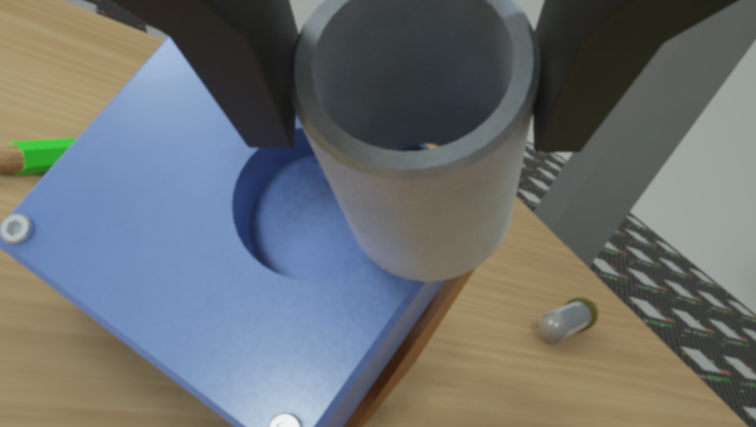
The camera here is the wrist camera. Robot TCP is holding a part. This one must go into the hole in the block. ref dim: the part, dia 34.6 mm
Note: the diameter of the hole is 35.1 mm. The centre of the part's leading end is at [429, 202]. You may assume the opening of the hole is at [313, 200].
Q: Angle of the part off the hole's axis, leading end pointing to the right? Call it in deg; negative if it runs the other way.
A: 4.1
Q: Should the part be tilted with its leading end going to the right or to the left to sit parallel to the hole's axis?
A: Left
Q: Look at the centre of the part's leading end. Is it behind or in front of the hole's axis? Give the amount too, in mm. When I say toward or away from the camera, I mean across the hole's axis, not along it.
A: In front, 5.2 mm
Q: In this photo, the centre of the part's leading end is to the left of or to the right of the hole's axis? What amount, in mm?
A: Right, 24.2 mm
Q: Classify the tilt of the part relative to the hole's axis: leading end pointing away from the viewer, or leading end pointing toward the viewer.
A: Toward
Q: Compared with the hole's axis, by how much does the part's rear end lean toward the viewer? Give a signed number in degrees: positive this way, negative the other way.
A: -3.4
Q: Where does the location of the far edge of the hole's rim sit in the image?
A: [303, 127]
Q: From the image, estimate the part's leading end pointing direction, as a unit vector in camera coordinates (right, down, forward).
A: [0.09, 0.29, 0.95]
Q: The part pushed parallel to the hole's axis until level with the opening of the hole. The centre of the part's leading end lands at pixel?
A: [429, 205]
